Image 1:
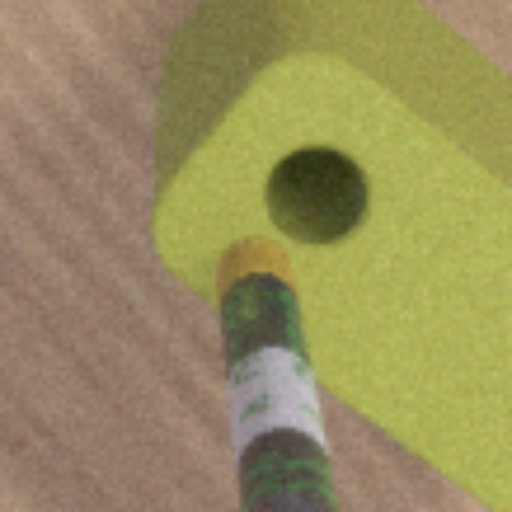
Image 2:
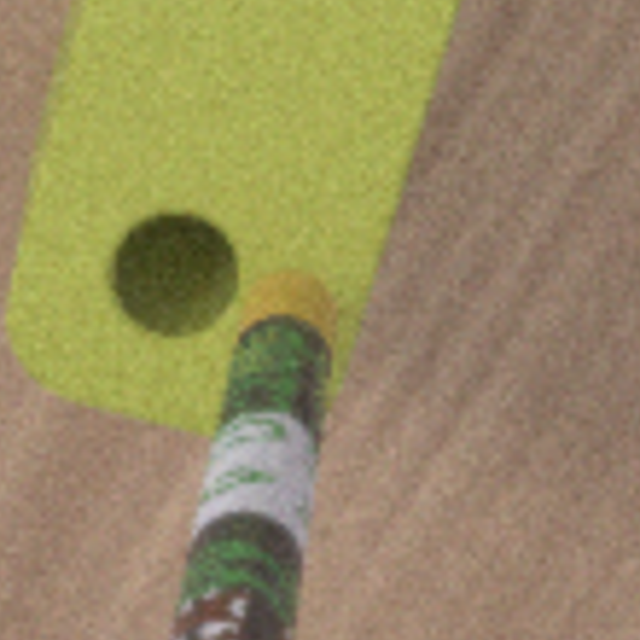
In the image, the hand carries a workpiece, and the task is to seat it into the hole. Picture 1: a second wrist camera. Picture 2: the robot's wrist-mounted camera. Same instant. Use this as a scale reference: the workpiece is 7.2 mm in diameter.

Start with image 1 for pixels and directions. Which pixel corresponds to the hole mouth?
(315, 198)
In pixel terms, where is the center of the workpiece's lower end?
(254, 271)
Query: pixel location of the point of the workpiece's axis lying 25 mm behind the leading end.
(267, 359)
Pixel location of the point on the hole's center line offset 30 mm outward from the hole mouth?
(327, 324)
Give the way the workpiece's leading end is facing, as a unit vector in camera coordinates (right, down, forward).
[-0.06, -0.44, 0.90]
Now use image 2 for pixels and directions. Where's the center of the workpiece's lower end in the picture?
(291, 312)
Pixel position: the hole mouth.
(176, 278)
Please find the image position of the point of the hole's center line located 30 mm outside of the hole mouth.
(173, 412)
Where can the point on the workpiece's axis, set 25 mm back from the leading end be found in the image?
(270, 424)
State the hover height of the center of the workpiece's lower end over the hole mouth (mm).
0
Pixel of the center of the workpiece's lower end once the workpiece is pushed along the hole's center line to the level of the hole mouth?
(291, 310)
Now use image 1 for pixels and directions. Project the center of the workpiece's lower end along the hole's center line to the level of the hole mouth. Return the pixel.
(254, 269)
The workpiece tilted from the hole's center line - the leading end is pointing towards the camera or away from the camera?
away
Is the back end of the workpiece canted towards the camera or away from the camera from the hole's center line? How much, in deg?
4° towards
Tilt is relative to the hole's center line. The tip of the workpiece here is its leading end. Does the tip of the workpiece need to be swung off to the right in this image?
Yes.
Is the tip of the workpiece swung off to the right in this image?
No.
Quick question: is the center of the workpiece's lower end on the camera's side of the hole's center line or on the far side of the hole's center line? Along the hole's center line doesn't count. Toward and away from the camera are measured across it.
far side
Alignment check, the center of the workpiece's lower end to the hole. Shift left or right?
right
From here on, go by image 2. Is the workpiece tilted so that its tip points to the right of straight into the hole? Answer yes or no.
yes
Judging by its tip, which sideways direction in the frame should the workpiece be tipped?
Left
